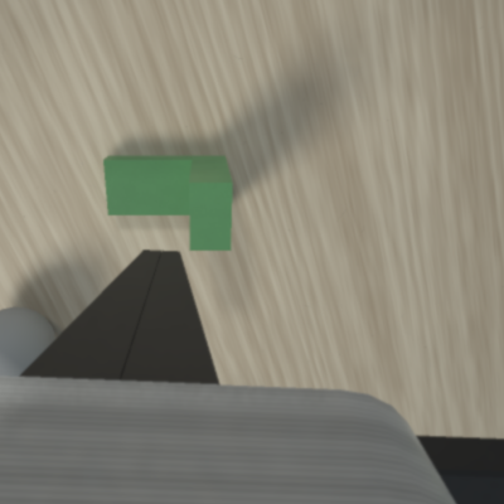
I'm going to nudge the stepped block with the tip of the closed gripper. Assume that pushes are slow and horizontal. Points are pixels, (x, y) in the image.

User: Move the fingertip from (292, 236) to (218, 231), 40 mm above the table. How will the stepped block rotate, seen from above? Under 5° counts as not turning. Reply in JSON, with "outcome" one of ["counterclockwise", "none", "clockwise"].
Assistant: {"outcome": "clockwise"}
